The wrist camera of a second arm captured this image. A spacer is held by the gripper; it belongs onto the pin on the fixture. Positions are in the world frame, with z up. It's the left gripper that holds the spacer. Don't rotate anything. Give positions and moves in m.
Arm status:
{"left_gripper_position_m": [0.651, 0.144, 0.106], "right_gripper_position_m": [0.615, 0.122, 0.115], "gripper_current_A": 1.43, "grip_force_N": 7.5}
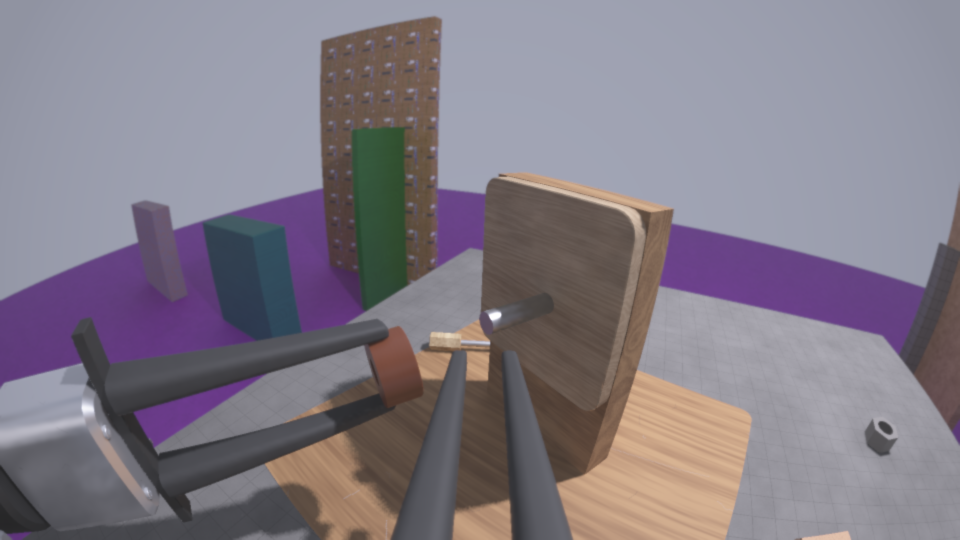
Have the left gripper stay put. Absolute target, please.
[0.651, 0.144, 0.106]
